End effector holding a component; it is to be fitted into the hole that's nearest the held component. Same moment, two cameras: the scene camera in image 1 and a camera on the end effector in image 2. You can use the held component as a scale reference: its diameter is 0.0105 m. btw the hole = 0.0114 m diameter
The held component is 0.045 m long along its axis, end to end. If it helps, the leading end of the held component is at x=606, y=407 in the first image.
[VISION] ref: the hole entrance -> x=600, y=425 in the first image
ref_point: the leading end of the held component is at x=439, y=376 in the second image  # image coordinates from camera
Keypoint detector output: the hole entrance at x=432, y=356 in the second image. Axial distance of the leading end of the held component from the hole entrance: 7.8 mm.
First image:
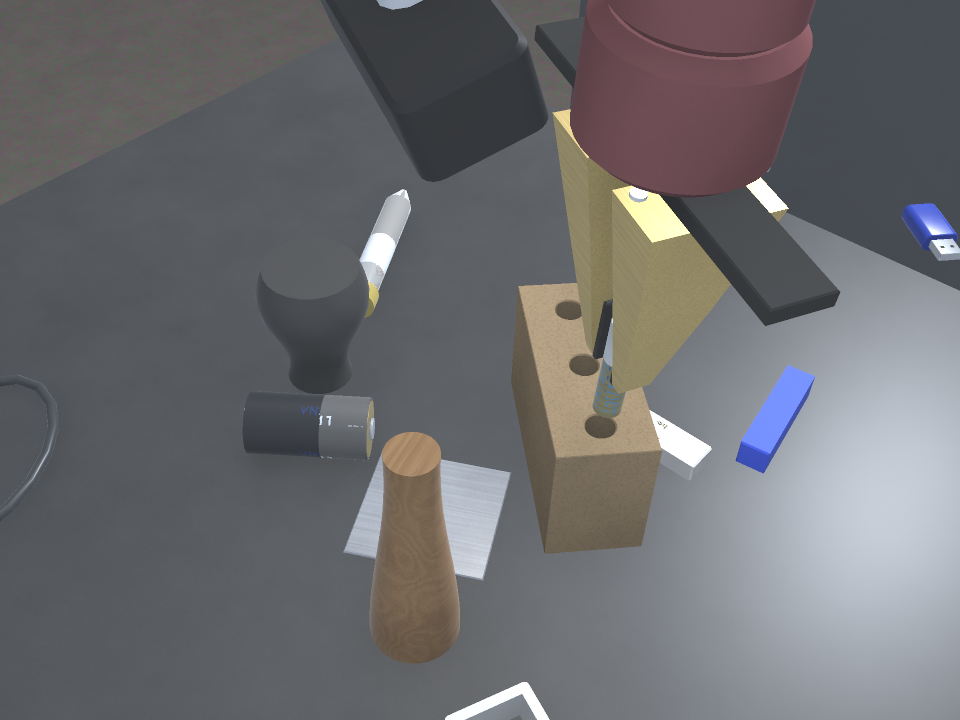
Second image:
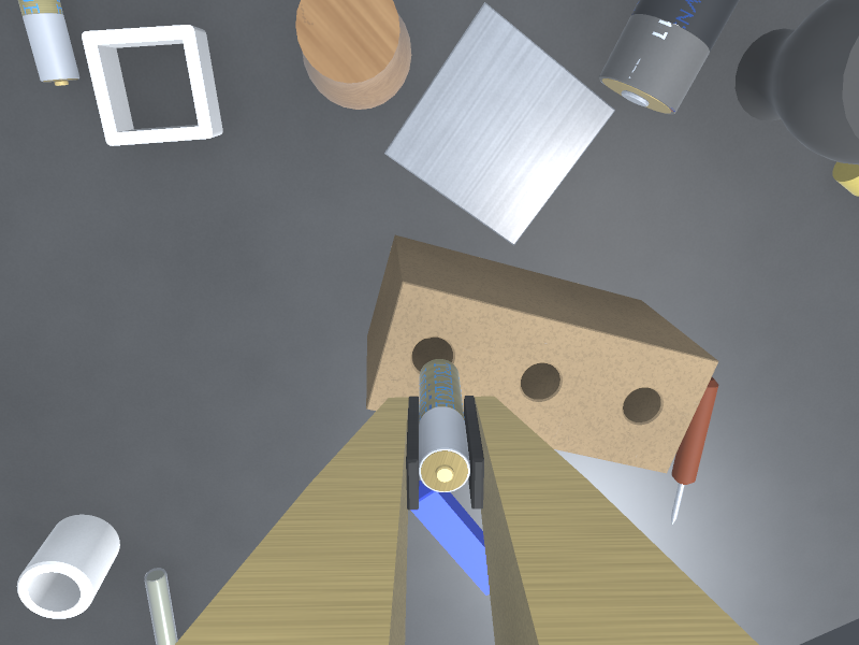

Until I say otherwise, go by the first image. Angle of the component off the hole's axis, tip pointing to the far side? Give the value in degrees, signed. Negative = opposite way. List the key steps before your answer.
Tip at x=606, y=407
10 mm back along its center line: x=611, y=389
If it were straight, that would be at x=610, y=387
The difference has a component of 1.2 px to the near side
At about 2.0 px/mm, that's 1.2 / 2.0 = 0.6 mm
Its back end leans asin(0.6 / 10) = 3° that way, so its tip points to the far side
So: 3
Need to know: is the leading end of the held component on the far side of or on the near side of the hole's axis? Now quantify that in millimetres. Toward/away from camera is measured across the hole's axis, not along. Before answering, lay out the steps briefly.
The first image: tip at x=606, y=407, hole at x=600, y=425
The second image: tip at x=439, y=376, hole at x=432, y=356
Let g be the gap along the axis, d the offset away from the first image's camera, and s the offset to the right in the first image
s ≈ 1.3 mm
In the first image it looks 6.9 mm out along the axis: 0.68 g + 0.73 d = 6.9
In the second image it looks 0.5 mm across the axis (right is positive): 0.69 d - 0.72 s = 0.5
Solving: g = 7.9 mm, d = 2.1 mm
So: 2.1 mm to the far side
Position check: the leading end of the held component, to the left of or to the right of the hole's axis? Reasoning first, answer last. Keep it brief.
Tip at x=606, y=407, hole at x=600, y=425
Gap along the axis ≈ 7.8 mm
Pushed straight in, it lands at x=604, y=422
Its miss has a component of 3.7 px right
Scale that way ≈ 2.78 px/mm
Offset = 3.7 / 2.78 = 1.3 mm
So: Right
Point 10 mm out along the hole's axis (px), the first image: x=603, y=406
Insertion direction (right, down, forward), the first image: [-0.03, 0.72, 0.69]
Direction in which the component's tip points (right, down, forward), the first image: [-0.07, 0.67, 0.74]
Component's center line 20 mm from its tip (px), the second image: x=441, y=413
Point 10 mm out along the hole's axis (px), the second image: x=436, y=372
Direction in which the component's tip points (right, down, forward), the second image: [-0.01, -0.35, 0.94]
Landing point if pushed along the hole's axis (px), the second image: x=436, y=364
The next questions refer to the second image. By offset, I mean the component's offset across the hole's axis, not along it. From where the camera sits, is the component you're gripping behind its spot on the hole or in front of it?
Behind
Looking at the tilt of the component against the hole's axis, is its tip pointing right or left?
Right
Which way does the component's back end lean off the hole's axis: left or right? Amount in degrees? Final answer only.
4° left
